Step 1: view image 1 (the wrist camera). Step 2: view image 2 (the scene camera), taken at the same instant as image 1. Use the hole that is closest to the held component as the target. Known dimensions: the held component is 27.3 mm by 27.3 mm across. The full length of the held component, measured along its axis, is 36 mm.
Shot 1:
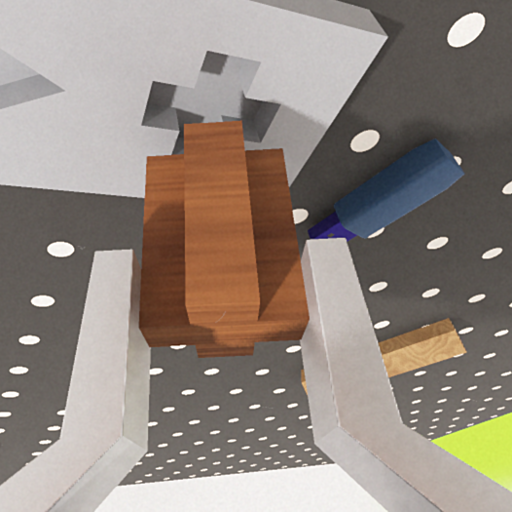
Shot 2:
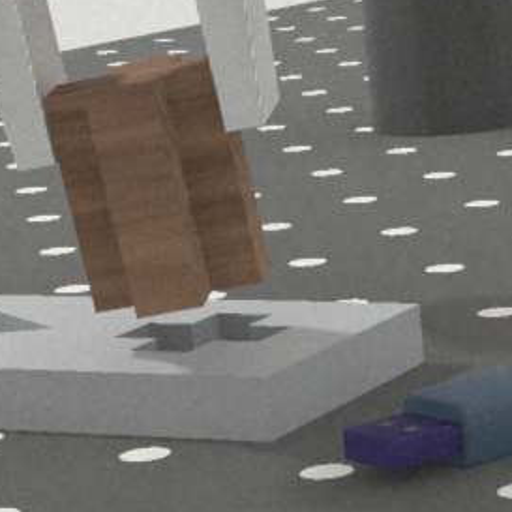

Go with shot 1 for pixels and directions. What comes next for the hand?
Tilt the held component's rear end 8° right and 4° to the near side, pivoting on its leading end. Roll it 21° clockwise, as seen from its rear end. Shift the held component 0.18 cm right and 0.69 cm to the near side. Then guide it straight in.

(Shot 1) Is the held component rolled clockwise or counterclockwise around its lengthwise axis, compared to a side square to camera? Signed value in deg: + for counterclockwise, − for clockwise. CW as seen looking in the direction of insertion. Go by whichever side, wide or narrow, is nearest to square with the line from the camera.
0

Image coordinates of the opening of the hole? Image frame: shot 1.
x=211, y=114

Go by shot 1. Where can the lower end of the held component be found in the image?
x=215, y=169

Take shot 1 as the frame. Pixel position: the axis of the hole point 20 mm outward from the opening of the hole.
x=228, y=185

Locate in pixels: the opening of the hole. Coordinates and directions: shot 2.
x=202, y=332

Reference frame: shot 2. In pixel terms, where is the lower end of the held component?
x=184, y=288

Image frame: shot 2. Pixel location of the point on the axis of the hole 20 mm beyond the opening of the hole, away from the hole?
x=191, y=212

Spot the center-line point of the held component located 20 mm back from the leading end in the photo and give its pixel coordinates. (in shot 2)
x=155, y=170

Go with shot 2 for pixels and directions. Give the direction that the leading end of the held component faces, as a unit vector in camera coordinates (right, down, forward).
[0.20, 0.95, 0.23]

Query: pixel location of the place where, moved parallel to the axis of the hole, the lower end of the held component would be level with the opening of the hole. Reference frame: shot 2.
x=189, y=341

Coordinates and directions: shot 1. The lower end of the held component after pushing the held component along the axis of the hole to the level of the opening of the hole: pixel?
x=208, y=140

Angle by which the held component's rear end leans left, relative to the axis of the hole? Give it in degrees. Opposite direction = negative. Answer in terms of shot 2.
8

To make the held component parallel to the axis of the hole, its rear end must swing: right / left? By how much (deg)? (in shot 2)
8° right
